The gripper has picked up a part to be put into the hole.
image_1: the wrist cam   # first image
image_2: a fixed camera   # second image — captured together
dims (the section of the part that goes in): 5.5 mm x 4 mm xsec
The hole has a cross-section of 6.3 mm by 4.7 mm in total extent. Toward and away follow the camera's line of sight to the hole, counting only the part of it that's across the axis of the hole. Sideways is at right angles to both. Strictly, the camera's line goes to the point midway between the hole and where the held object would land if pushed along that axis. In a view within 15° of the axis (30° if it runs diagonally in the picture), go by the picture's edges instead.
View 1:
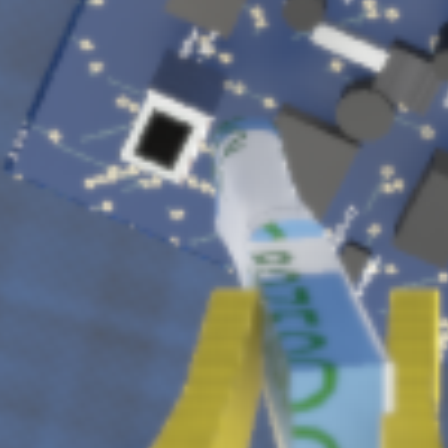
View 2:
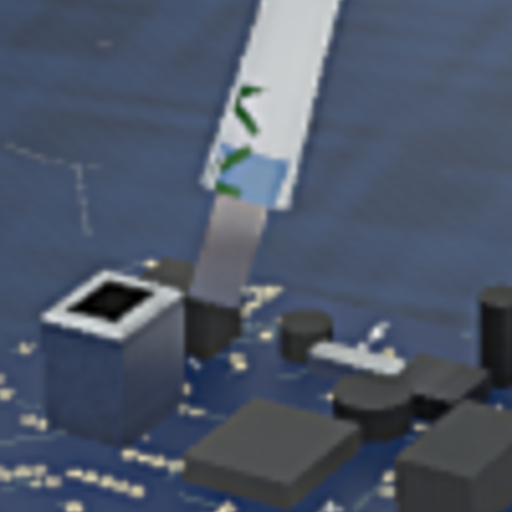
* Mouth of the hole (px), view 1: [163, 140]
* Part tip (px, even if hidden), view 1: [239, 158]
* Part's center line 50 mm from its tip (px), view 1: [296, 312]
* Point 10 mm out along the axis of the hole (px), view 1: [142, 189]
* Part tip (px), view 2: [215, 295]
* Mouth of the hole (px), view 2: [111, 301]
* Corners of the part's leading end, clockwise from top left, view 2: [193, 280], [242, 294], [238, 310], [188, 295]
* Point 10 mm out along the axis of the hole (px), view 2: [107, 183]
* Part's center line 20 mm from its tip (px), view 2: [287, 46]
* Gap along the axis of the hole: 1.3 mm
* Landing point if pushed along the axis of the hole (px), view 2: [216, 310]
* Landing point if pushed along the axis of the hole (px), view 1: [242, 152]

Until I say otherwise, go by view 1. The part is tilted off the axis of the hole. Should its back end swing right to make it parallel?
No

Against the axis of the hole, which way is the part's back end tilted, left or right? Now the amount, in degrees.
Right, 8.9°

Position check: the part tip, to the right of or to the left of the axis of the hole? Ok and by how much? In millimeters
Right, 8.0 mm

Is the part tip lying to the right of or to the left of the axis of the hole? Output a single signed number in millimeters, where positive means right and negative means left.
+8.0

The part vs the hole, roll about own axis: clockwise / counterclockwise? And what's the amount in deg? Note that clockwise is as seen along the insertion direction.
Counterclockwise, 25.9°

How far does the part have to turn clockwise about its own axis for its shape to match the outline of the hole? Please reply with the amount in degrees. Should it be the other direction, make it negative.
+25.9

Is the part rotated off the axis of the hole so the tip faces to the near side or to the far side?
Far side

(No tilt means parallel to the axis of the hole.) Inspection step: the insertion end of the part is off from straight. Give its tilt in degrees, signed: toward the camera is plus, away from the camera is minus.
-19.9°

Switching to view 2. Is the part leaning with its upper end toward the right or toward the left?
Its upper end is leaning toward the right.

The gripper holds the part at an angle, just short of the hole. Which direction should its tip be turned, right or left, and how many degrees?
Right, 17.2 degrees

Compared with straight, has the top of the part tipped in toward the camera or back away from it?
It has tipped 13.5 degrees back away from the camera.
